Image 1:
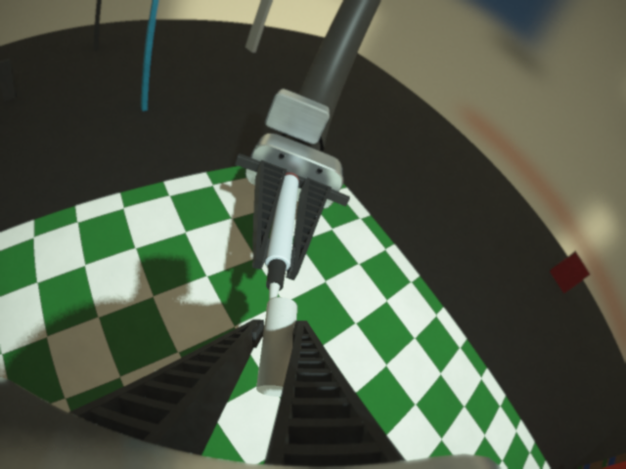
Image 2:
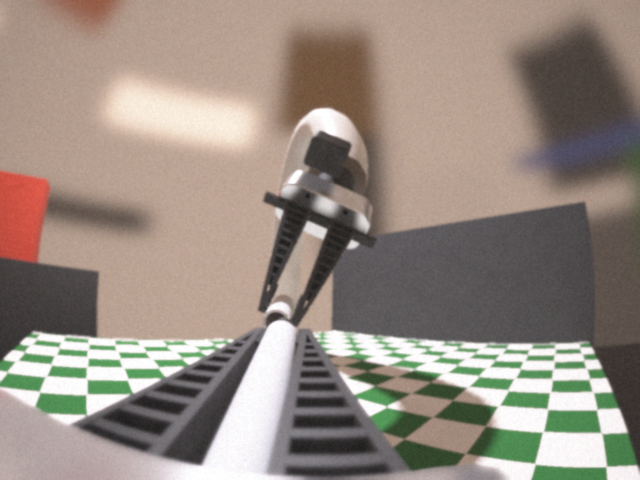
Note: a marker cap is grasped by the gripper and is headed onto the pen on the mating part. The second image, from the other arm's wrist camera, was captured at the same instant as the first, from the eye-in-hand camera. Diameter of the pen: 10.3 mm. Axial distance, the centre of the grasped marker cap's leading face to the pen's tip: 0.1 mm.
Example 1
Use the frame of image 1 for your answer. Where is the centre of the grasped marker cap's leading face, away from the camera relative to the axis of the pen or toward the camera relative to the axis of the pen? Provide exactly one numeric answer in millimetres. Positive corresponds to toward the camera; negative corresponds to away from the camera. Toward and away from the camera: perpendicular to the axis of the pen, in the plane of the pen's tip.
-2.2
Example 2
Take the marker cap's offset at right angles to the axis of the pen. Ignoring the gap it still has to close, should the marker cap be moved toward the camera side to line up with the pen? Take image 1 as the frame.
Yes
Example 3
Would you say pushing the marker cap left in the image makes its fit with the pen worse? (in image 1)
No
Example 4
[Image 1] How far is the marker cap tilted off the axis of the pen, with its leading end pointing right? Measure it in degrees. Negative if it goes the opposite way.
0
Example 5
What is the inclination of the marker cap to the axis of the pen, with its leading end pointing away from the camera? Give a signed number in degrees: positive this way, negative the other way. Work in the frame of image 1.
0
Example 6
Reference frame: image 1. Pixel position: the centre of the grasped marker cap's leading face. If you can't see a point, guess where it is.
[282, 305]
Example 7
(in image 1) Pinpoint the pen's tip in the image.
[272, 301]
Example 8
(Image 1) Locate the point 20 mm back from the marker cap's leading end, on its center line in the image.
[278, 340]
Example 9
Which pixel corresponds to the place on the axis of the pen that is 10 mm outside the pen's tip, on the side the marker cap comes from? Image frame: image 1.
[270, 318]
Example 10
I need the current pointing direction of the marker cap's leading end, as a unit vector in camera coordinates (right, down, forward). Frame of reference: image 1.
[0.01, -0.65, 0.76]
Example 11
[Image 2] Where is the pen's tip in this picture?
[285, 320]
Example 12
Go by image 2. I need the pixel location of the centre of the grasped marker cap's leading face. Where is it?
[276, 322]
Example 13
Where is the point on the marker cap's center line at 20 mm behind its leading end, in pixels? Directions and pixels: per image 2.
[279, 313]
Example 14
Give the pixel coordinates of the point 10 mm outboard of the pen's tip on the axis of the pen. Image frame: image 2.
[287, 316]
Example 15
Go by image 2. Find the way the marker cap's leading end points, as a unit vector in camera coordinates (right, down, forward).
[0.04, 0.00, -1.00]
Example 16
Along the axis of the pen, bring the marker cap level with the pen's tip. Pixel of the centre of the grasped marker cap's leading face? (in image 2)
[276, 322]
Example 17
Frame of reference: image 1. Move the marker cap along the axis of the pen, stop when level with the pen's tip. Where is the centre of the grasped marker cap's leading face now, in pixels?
[282, 305]
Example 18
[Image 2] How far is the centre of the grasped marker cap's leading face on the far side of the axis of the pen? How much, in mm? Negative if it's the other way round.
2.7
